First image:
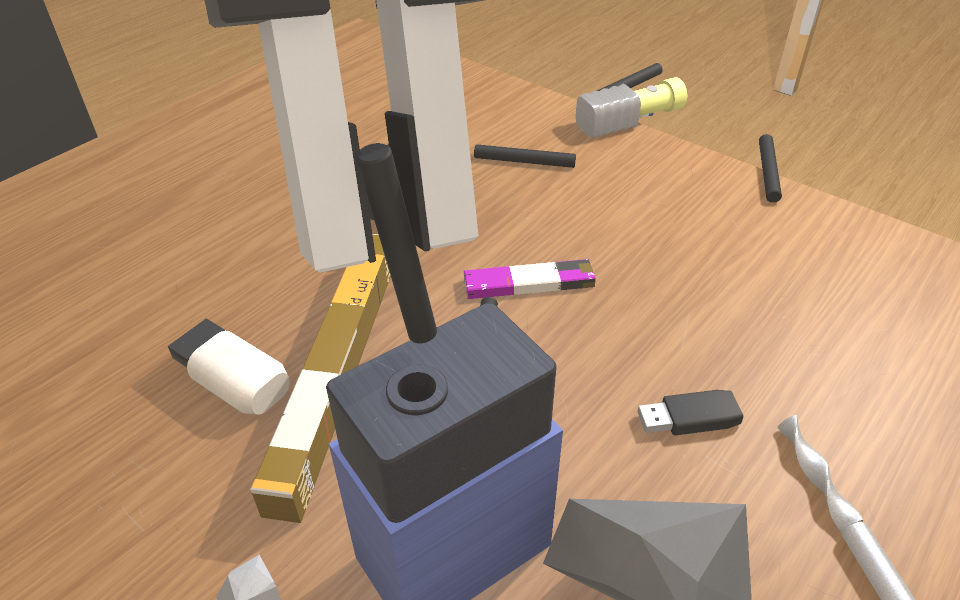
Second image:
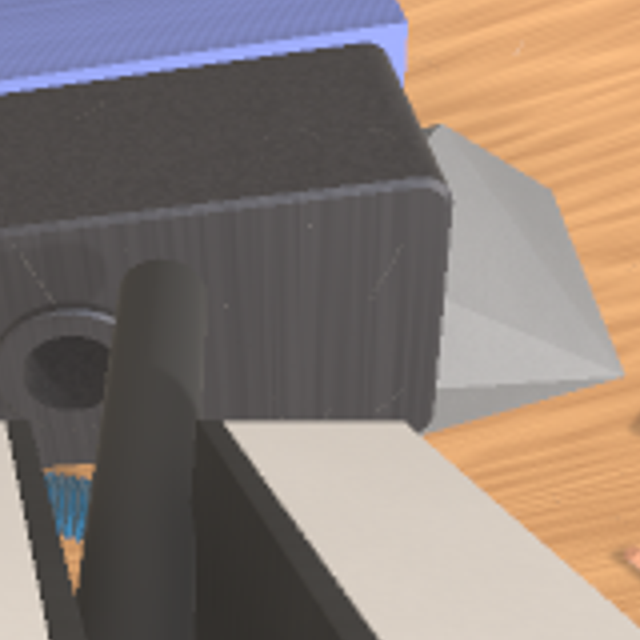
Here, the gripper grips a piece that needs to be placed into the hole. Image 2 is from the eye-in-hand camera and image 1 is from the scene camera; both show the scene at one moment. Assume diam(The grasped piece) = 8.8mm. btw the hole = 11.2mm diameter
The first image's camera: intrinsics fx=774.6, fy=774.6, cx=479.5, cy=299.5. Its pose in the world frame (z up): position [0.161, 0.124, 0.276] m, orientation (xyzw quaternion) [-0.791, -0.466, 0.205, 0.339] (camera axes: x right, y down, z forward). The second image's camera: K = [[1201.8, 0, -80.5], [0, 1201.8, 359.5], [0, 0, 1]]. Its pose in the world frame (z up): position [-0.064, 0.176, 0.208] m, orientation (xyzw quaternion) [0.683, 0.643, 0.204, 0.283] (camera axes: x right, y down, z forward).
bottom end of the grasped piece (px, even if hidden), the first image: (423, 333)
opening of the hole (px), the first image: (416, 386)
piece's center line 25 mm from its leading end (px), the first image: (406, 271)
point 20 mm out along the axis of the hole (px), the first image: (411, 338)
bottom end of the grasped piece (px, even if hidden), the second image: (162, 292)
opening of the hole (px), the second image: (71, 374)
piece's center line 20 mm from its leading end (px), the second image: (151, 418)
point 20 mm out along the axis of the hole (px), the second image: (73, 505)
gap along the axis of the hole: 4 mm
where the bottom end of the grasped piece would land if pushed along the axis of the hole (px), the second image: (159, 268)
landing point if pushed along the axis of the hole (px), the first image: (423, 343)
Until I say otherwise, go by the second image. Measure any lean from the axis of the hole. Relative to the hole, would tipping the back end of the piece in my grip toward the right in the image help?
Yes
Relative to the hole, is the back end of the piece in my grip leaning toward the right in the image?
No
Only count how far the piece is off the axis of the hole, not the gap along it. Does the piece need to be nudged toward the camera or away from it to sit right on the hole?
Away from it
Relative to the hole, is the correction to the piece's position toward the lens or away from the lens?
Away from the lens
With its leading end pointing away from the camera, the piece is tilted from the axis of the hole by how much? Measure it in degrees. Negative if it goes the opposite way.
4
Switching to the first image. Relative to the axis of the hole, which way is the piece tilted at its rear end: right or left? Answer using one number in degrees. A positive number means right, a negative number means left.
-7
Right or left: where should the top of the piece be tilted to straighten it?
right
